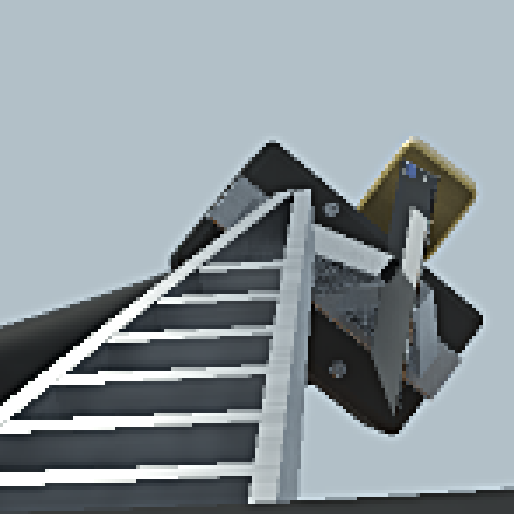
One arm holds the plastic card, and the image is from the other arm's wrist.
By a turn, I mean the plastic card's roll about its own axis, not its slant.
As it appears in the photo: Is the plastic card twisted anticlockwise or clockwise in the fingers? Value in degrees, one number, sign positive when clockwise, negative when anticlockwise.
-31
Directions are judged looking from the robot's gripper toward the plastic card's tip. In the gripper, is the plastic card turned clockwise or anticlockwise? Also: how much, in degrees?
clockwise, 31°
